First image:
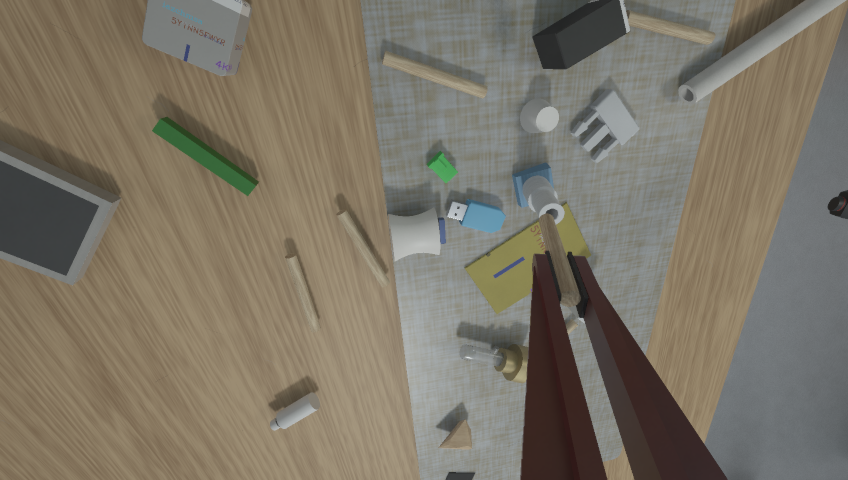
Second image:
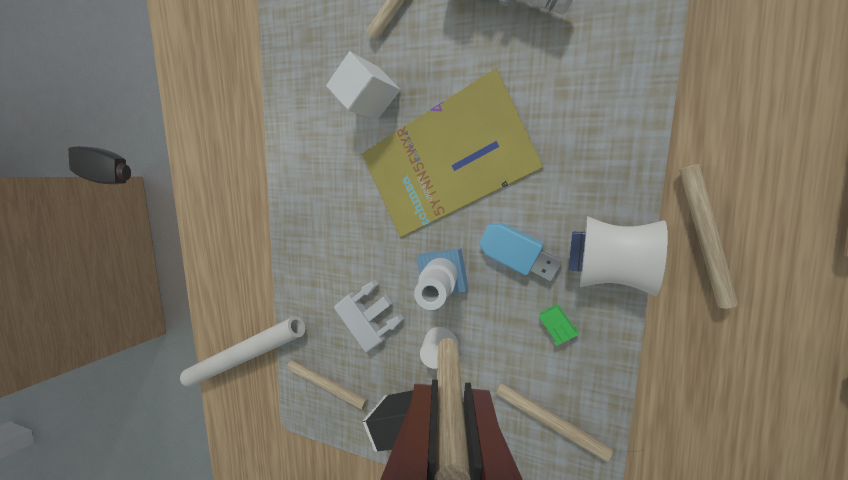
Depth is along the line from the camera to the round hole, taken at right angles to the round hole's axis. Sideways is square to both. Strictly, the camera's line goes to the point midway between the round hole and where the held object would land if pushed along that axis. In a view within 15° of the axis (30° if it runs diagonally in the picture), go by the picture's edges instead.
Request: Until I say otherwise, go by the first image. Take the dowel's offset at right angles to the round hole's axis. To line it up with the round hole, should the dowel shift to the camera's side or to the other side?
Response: the other side

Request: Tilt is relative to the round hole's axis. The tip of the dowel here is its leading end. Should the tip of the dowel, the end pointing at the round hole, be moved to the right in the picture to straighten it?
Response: No

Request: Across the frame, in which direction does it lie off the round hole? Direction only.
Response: left
